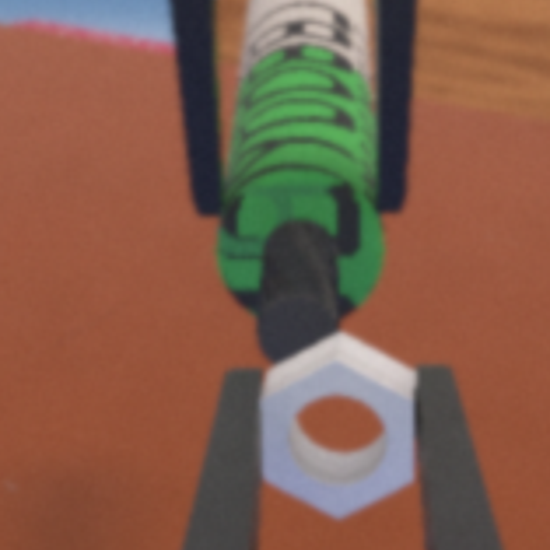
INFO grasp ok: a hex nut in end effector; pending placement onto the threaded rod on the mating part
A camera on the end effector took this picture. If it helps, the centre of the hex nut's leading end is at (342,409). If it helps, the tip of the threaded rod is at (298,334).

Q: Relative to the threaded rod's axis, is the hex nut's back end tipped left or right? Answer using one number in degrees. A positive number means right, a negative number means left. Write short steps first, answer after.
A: Leading end at (342,409)
10 mm back along its center line: (332,473)
If it were straight, that would be at (343,473)
The difference has a component of 10.8 px left
At about 16.26 px/mm, that's 10.8 / 16.26 = 0.7 mm
Its back end leans asin(0.7 / 10) = 4° that way, so its leading end points right
=> -4
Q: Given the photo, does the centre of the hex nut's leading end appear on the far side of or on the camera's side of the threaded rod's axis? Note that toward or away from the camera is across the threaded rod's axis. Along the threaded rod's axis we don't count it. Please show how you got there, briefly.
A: Leading end at (342,409), threaded rod at (298,334)
Gap along the axis ≈ 9.0 mm
Pushed straight on, it lands at (341,358)
Its miss has a component of 23.6 px away from the camera
Scale that way ≈ 13.42 px/mm
Offset = 23.6 / 13.42 = 1.8 mm
=> Far side
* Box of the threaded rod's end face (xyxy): [256, 295, 339, 372]
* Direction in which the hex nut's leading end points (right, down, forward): [0.05, -0.41, 0.91]
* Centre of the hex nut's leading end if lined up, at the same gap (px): (296,384)
